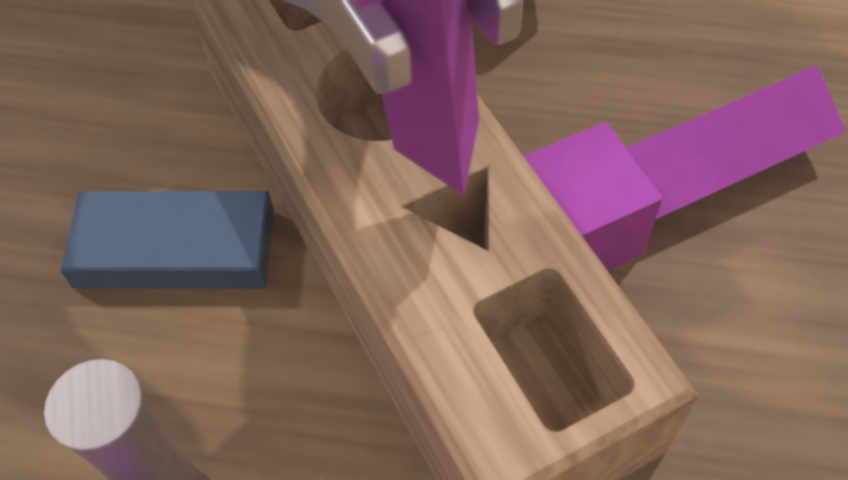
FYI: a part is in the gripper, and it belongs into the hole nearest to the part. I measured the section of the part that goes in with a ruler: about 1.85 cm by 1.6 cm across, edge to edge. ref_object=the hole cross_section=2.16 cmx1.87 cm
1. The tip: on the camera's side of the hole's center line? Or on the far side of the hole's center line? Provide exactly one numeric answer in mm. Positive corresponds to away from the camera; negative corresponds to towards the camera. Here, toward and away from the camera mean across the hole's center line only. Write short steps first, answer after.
Tip at (446, 158), hole at (459, 206)
Gap along the axis ≈ 16.0 mm
Pushed straight in, it lands at (446, 202)
Its miss has a component of 4.5 px away from the camera
Scale that way ≈ 3.89 px/mm
Offset = 4.5 / 3.89 = 1.2 mm
Answer: 1.2

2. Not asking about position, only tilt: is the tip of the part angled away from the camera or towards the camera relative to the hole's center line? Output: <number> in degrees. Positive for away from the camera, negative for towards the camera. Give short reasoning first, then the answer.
If it were straight, the part would be seen about 36° from end-on
It's seen about 35° from end-on
Its tail end leans 36 - 35 = 1° towards the camera, so its tip points away from the camera
Answer: 1

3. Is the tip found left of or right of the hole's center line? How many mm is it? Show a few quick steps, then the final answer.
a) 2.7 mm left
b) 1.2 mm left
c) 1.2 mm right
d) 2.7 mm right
Tip at (446, 158), hole at (459, 206)
Gap along the axis ≈ 16.0 mm
Pushed straight in, it lands at (446, 202)
Its miss has a component of 12.7 px left
Scale that way ≈ 4.66 px/mm
Offset = 12.7 / 4.66 = 2.7 mm
Answer: a

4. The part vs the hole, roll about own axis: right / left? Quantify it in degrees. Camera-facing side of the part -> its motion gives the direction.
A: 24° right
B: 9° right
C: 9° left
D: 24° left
C

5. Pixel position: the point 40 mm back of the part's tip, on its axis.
(426, 19)

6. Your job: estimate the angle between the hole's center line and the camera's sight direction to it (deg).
33°

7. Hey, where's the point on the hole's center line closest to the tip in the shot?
(459, 163)

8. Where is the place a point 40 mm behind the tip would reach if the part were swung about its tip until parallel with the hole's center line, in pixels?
(445, 15)

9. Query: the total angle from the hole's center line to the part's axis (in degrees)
4°
